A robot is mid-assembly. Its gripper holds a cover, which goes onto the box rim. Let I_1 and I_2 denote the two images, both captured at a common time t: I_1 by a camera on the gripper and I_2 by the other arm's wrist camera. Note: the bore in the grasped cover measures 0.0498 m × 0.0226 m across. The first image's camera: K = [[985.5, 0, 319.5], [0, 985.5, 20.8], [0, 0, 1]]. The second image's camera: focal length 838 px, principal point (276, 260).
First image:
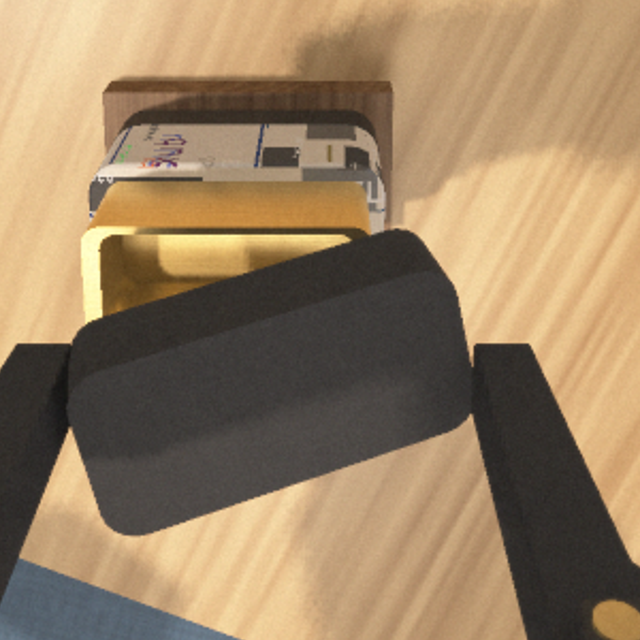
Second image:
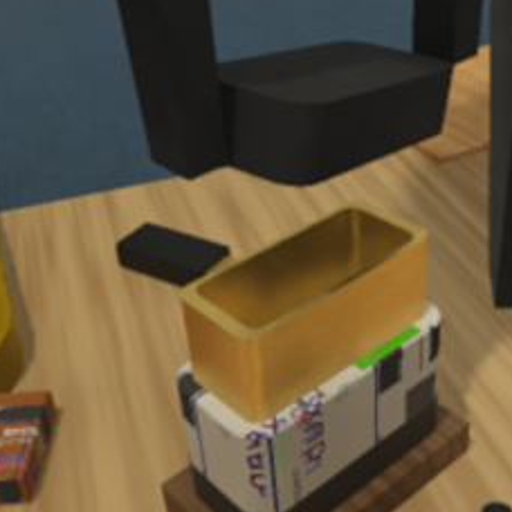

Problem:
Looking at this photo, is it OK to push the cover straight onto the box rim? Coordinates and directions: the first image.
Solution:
Not yet. Swing the cover's rear end 12° left, pivoting on its leading end. Roll it 12° clockwise, as seen from its rear end. Move the cover 7 mm left and 3 mm away from the camera. Then push it straight on.

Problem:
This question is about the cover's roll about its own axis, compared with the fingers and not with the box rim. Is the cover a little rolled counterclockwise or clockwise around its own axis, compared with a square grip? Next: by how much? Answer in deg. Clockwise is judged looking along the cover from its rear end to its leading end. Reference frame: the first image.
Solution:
12° counterclockwise
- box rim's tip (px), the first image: (227, 286)
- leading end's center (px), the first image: (265, 348)
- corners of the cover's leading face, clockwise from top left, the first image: (60, 328), (420, 218), (450, 367), (110, 479)
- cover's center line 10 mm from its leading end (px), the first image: (277, 388)
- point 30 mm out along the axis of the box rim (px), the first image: (207, 392)
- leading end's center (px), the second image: (324, 139)
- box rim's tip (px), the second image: (308, 261)
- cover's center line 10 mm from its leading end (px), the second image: (331, 86)
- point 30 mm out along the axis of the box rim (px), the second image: (299, 117)
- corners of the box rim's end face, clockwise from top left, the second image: (172, 292), (357, 197), (434, 233), (245, 343)
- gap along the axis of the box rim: 22 mm
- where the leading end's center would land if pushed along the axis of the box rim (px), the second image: (329, 242)
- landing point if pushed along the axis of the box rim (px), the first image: (272, 274)

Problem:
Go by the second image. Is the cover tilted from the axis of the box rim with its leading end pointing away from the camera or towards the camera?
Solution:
towards

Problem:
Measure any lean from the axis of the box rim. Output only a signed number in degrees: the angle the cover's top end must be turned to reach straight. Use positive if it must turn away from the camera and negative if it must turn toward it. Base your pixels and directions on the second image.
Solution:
-8

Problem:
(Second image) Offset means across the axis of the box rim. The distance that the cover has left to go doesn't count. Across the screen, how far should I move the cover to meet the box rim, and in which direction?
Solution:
4 mm to the left

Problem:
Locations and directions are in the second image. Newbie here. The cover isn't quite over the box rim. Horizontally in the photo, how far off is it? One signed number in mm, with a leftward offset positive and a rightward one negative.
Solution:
-4 mm
